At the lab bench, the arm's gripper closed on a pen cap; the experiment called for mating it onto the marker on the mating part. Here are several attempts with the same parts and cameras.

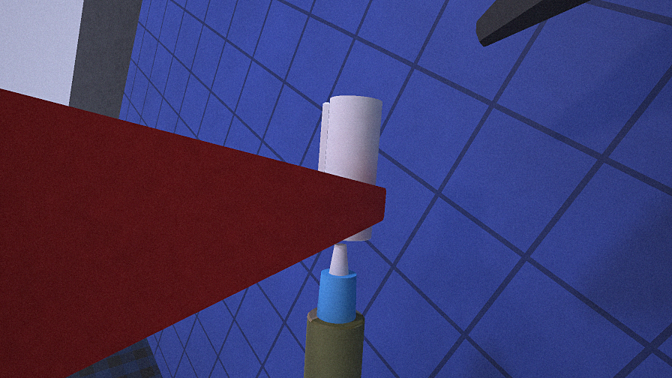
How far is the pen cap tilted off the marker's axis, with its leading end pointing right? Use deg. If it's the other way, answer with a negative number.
-1
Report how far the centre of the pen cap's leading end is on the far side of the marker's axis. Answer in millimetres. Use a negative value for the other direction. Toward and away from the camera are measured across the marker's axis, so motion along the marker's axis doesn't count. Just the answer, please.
+4.8
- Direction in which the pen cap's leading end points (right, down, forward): [-0.08, 0.99, 0.07]

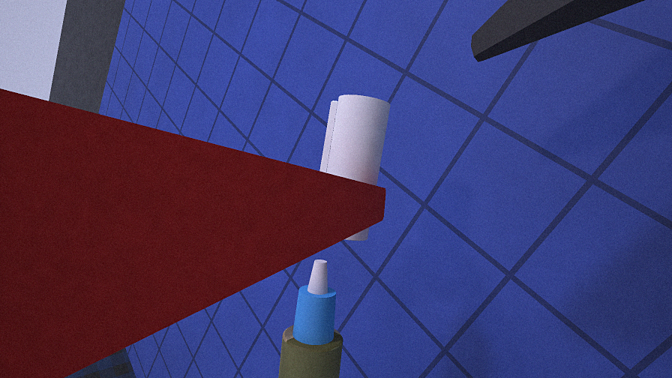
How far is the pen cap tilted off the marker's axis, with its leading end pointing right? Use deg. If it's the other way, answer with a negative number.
-3
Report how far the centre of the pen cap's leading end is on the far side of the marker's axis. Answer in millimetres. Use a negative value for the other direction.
+10.8
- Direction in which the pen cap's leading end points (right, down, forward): [-0.16, 0.99, 0.05]

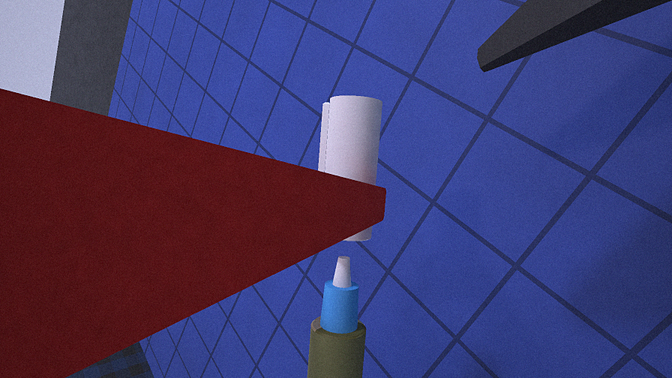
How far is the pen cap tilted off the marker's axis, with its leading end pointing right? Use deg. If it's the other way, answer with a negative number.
0
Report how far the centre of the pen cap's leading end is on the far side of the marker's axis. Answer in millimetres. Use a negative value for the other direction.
0.0
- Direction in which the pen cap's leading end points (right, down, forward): [-0.08, 0.99, 0.07]

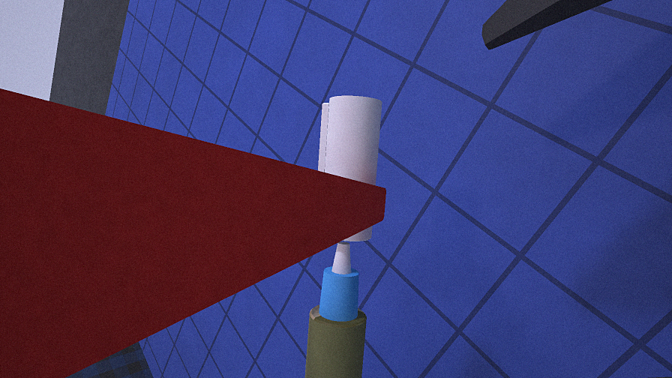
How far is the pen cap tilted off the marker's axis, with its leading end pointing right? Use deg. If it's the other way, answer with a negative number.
0
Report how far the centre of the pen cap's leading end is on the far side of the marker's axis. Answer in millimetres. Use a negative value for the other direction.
+4.0
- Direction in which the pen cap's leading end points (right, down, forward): [-0.07, 0.99, 0.07]

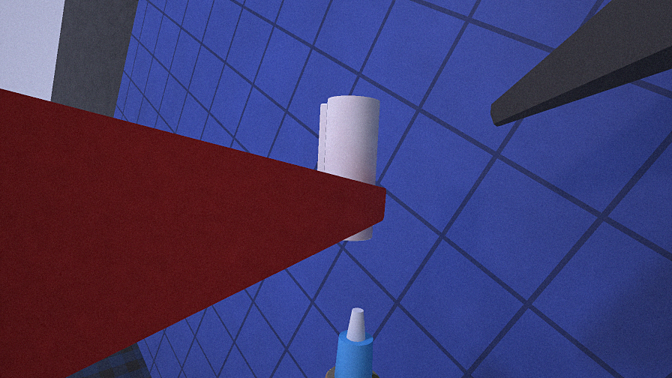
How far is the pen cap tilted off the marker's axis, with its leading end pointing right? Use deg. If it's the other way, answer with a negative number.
+1
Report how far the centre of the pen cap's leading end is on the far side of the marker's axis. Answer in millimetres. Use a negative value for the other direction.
+1.2
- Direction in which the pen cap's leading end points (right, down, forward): [-0.05, 1.00, 0.06]

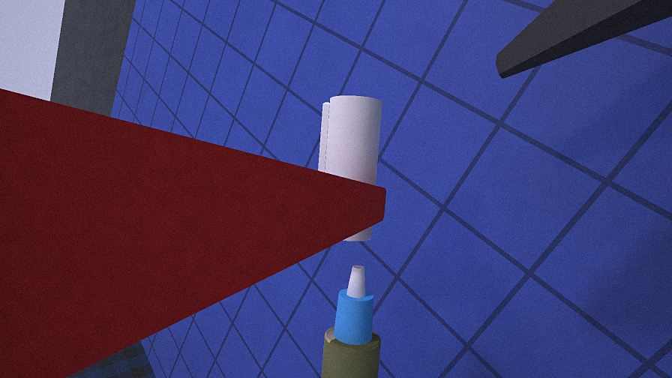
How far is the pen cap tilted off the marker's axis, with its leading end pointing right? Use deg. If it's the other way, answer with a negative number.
0
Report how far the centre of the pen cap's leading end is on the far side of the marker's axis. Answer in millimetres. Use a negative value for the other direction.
+2.2
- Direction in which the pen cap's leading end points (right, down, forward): [-0.08, 0.99, 0.07]

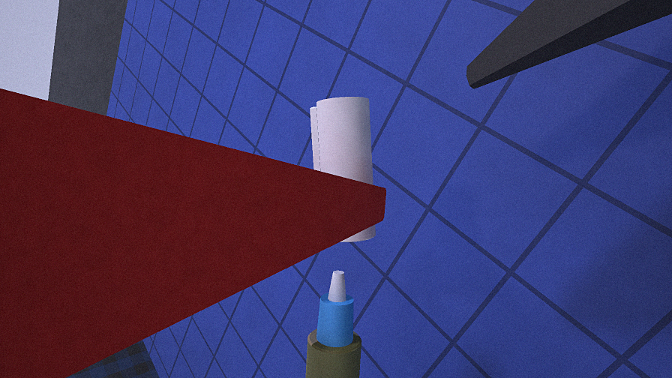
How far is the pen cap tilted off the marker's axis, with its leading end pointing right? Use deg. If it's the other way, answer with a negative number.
+7
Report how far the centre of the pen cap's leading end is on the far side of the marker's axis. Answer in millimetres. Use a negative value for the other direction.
-1.3
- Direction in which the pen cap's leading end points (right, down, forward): [0.06, 0.99, 0.08]

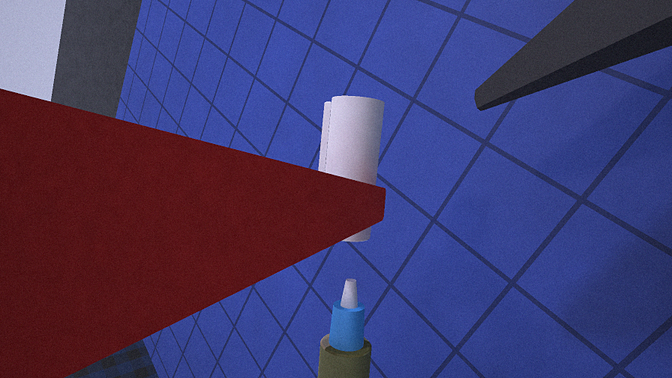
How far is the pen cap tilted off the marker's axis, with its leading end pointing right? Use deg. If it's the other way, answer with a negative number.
-1
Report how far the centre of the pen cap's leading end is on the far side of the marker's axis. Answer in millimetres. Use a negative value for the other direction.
-8.9
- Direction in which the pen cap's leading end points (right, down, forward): [-0.10, 0.99, 0.10]
